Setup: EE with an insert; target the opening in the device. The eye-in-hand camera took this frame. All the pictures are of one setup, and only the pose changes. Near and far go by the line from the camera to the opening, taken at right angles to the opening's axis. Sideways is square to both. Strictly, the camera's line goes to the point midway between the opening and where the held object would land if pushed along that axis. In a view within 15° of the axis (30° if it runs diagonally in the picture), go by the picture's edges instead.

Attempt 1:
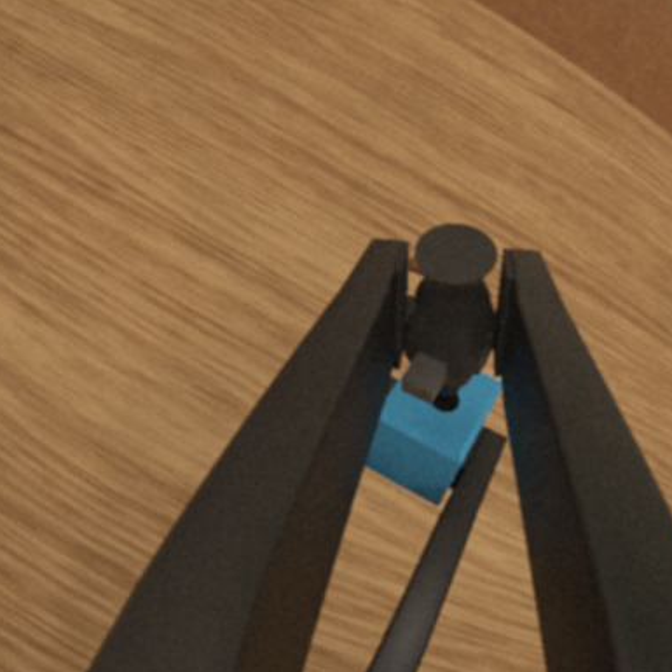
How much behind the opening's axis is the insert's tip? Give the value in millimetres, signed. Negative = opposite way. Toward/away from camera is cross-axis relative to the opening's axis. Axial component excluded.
-0.8
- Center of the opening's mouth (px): (444, 399)
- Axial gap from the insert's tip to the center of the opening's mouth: 7.9 mm

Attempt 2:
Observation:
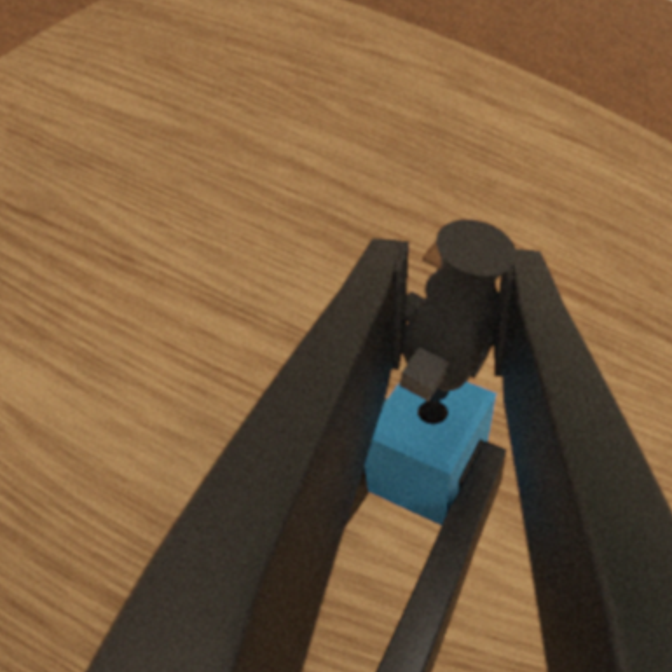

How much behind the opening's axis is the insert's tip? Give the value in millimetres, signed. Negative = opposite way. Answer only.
-0.1
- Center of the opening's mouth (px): (432, 412)
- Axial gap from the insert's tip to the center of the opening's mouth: 9.5 mm

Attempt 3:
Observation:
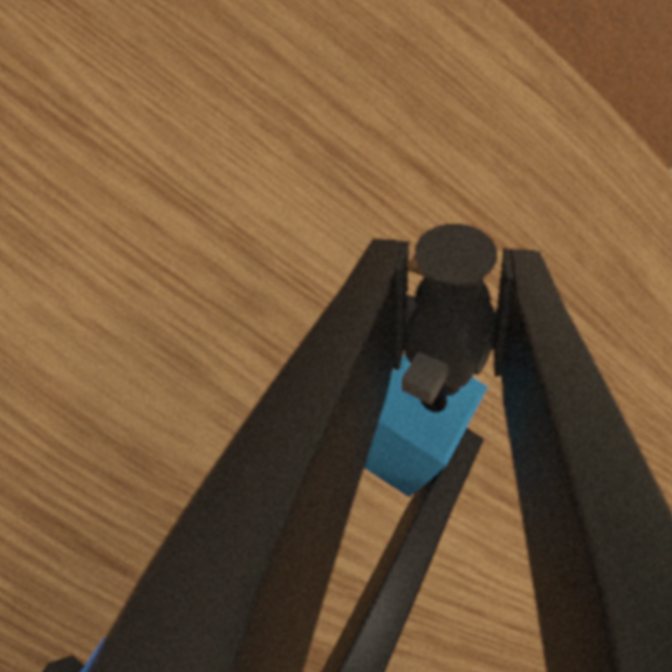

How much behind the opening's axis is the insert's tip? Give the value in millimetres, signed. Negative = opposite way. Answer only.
-1.6
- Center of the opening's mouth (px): (433, 399)
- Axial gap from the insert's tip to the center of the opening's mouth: 11.3 mm
